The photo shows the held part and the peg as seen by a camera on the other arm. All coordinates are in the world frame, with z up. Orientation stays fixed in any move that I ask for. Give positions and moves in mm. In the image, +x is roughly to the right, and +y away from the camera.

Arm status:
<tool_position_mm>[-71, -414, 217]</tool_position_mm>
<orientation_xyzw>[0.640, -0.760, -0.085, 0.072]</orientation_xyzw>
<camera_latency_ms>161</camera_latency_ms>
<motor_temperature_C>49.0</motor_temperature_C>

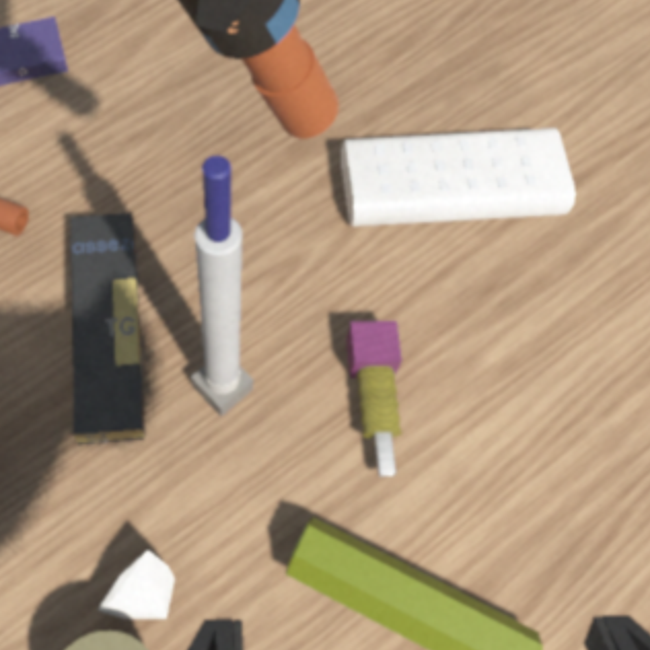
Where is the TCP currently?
[-71, -414, 217]
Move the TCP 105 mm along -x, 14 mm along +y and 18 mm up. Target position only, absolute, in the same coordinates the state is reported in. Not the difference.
[-176, -400, 235]
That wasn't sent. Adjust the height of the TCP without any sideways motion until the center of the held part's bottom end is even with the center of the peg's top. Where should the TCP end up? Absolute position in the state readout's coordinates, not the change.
[-71, -414, 193]
